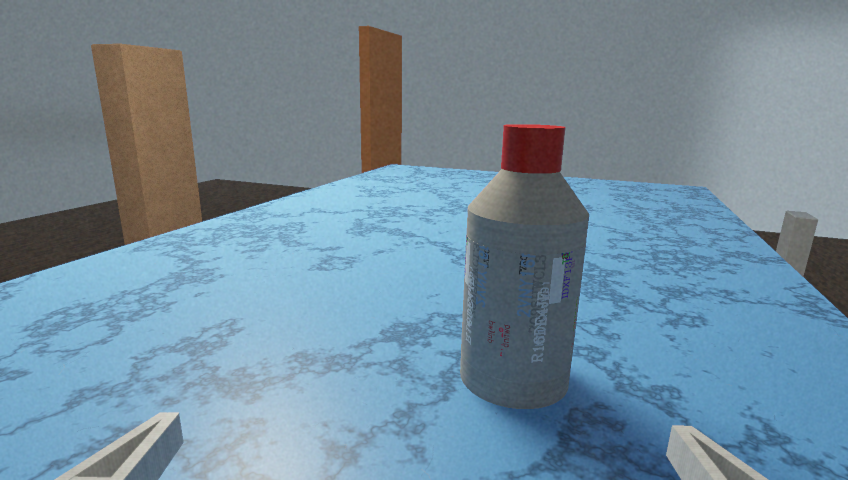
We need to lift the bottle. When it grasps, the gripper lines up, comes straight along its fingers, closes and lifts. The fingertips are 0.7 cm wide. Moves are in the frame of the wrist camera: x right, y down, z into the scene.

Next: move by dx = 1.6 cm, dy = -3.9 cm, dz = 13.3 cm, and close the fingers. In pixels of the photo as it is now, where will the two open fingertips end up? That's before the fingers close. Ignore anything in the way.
(354, 239) and (560, 243)

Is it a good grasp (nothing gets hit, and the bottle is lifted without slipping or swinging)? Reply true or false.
false

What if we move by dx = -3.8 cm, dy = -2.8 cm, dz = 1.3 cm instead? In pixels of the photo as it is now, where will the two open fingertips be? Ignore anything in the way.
(46, 285) and (475, 295)
